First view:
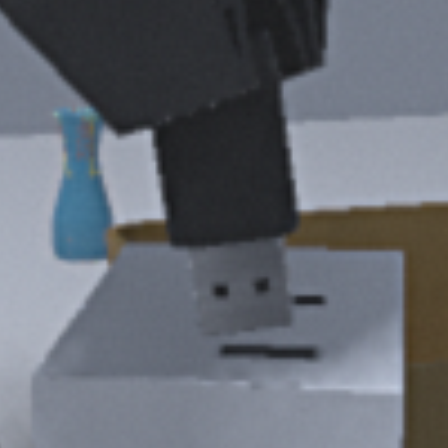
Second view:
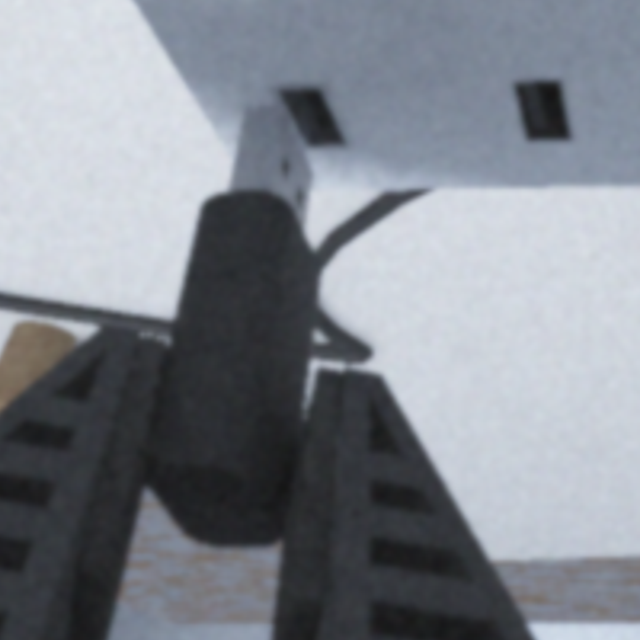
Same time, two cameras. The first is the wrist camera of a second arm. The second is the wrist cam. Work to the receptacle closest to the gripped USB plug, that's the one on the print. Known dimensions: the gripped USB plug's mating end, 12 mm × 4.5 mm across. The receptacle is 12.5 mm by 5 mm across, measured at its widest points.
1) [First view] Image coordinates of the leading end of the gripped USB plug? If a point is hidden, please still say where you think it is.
[248, 327]
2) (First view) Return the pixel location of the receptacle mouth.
[268, 351]
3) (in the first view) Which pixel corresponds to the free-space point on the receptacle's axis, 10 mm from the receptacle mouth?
[269, 278]
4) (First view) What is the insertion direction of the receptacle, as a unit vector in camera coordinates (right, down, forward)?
[0.01, 0.97, 0.25]
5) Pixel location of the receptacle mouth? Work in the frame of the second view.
[313, 118]
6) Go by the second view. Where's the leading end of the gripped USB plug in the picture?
[280, 140]
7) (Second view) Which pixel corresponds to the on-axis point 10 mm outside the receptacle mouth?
[301, 201]
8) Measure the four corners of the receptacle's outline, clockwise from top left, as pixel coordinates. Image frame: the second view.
[276, 89], [320, 87], [347, 145], [306, 146]
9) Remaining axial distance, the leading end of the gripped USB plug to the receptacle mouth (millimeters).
4.0 mm
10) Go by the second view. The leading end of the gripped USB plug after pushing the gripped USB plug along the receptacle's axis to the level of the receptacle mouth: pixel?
[285, 108]
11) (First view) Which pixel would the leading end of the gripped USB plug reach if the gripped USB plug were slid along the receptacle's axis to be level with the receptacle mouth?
[248, 357]
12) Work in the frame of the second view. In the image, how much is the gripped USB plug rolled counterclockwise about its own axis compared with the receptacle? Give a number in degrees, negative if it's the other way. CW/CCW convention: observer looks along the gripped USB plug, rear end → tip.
2
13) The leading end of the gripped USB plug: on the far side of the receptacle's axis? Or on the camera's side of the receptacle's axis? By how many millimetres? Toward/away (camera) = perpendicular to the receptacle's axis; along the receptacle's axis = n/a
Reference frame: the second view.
Camera's side, 1.3 mm
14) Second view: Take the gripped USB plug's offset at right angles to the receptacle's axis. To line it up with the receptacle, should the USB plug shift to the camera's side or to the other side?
the other side
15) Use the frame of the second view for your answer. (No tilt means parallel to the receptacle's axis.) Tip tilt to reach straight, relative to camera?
10° toward the camera.
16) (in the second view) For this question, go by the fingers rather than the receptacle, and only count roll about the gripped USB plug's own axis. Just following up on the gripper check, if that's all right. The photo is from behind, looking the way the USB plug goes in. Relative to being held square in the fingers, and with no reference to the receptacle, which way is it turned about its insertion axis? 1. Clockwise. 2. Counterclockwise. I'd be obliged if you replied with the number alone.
2
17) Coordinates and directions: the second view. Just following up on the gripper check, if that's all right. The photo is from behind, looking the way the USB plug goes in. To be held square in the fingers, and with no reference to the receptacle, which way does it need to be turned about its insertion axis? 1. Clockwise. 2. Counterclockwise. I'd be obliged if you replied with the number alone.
1
